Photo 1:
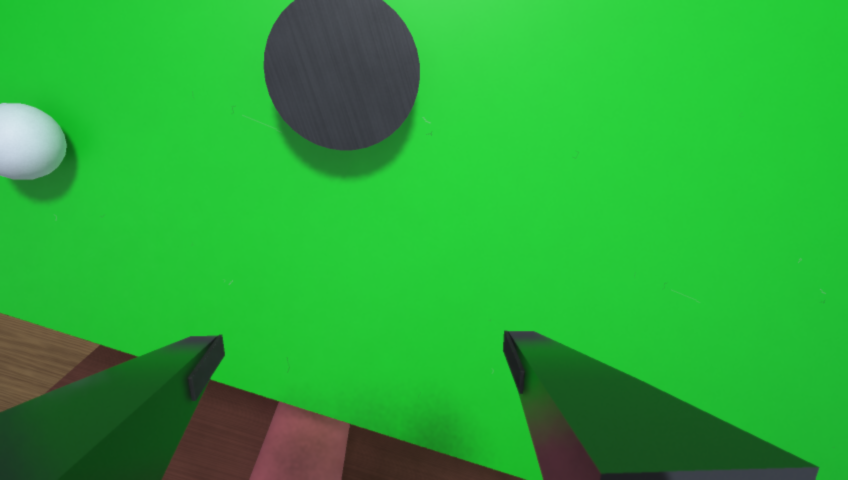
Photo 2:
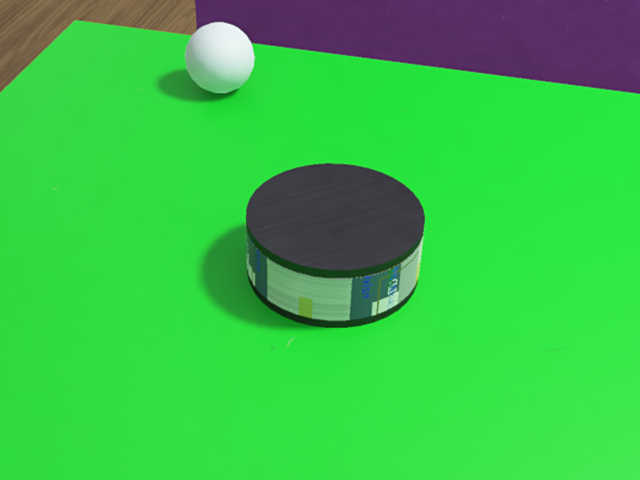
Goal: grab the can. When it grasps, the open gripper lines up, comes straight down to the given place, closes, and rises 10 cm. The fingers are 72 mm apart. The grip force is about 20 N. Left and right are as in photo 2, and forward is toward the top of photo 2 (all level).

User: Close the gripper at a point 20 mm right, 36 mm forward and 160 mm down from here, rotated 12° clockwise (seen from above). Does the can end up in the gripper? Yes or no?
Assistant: No
